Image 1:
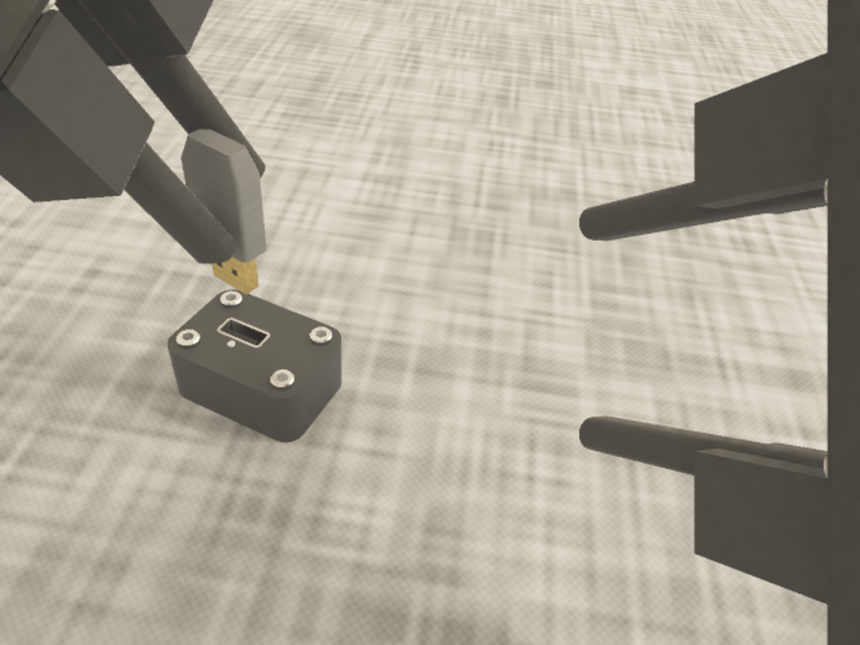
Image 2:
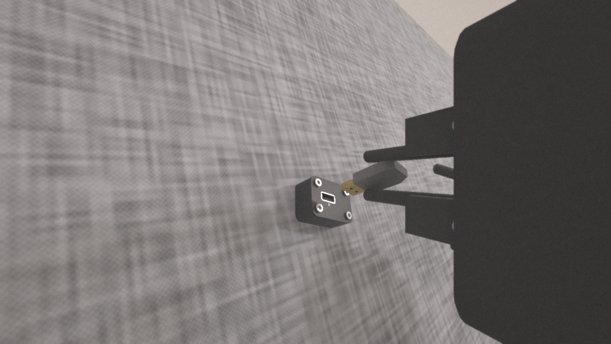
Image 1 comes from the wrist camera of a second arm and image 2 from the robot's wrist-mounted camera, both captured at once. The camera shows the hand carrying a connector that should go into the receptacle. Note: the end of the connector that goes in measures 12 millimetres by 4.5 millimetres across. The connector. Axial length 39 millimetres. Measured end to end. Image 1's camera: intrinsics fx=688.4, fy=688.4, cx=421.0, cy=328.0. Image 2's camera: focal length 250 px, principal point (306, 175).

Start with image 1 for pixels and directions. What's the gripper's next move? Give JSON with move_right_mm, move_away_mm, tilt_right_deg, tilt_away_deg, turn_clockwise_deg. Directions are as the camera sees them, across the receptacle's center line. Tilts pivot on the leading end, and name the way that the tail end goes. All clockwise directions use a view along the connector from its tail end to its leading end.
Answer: {"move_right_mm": 0.0, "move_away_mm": -0.1, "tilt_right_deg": 0, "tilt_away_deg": 0, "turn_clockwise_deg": -9}

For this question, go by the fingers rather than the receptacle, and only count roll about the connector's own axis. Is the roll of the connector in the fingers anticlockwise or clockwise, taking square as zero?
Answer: clockwise
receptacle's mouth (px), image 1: (243, 332)
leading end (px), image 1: (236, 281)
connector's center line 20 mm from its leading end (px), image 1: (226, 215)
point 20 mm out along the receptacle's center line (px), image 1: (235, 275)
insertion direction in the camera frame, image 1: [-0.07, 0.73, 0.68]
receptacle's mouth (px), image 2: (328, 197)
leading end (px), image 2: (347, 189)
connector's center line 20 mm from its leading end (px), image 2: (372, 179)
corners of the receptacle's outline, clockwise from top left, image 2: (321, 192), (334, 196), (334, 202), (322, 199)
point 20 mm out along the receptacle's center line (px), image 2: (349, 189)
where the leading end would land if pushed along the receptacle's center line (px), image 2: (328, 197)
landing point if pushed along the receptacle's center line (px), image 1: (243, 332)

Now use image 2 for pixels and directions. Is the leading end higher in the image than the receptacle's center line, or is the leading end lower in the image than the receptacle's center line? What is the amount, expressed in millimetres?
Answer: 0 mm
